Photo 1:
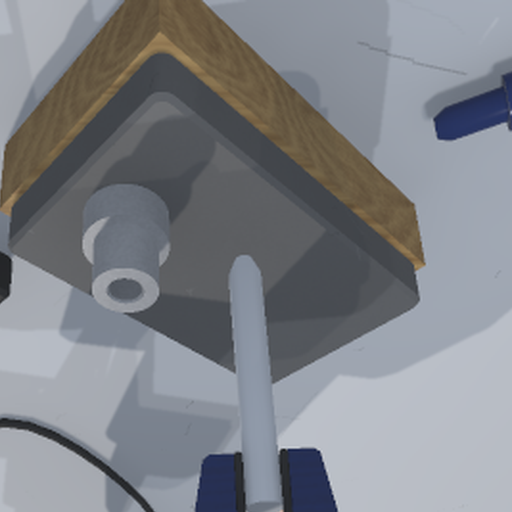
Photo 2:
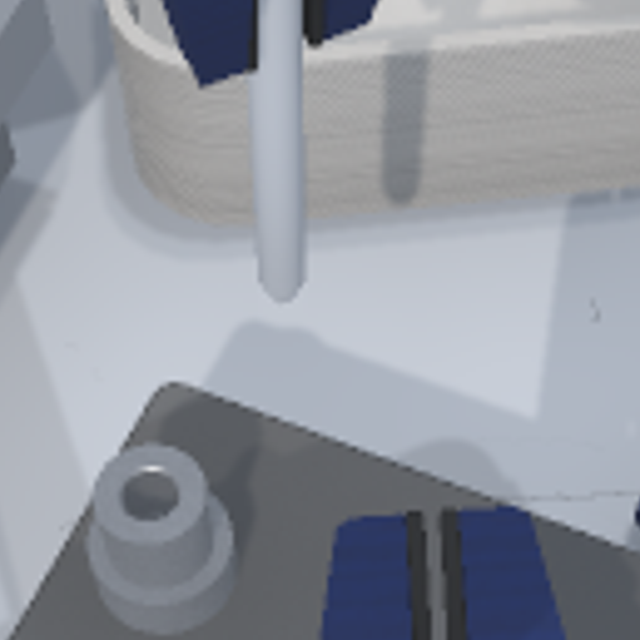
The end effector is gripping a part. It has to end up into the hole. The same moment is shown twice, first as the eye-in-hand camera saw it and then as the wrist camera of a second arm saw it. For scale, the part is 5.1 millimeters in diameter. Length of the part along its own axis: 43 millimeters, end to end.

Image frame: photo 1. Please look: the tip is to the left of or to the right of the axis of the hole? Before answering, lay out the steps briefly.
Tip at (243, 260), hole at (125, 291)
Gap along the axis ≈ 6.7 mm
Pushed straight in, it lands at (241, 228)
Its miss has a component of 117.0 px to the right
Scale that way ≈ 5.83 px/mm
Offset = 117.0 / 5.83 = 20.1 mm
Answer: Right
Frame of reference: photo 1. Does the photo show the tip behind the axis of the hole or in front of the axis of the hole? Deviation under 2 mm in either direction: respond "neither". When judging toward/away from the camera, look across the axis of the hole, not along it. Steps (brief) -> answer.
Photo 1: tip at (243, 260), hole at (125, 291)
Photo 2: tip at (282, 293), hole at (149, 493)
Let g be the gap along the axis, d the offset away from photo 1's camera, and s the offset to the right in photo 1
s ≈ 20.1 mm
In photo 1 it looks -5.3 mm out along the axis: 0.77 g + 0.63 d - 0.06 s = -5.3
In photo 2 it looks 17.7 mm out along the axis: 0.52 g - 0.85 d + 0.09 s = 17.7
Solving: g = 6.7 mm, d = -14.6 mm
Answer: In front
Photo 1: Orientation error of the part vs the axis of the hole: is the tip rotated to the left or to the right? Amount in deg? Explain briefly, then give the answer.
Tip at (243, 260)
30 mm back along its center line: (257, 426)
If it were straight, that would be at (253, 426)
The difference has a component of 3.9 px to the right
At about 6.98 px/mm, that's 3.9 / 6.98 = 0.6 mm
Its rear end leans asin(0.6 / 30) = 1° that way, so its tip points to the left
Answer: 1 degree left
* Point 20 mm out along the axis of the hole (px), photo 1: (124, 386)
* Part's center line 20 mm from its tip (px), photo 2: (277, 161)
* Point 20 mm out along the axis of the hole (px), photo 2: (125, 384)
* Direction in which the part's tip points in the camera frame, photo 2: [0.04, 0.43, 0.90]
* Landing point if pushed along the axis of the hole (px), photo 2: (285, 331)
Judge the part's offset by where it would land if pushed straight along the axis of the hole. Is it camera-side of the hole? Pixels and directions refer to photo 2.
No.
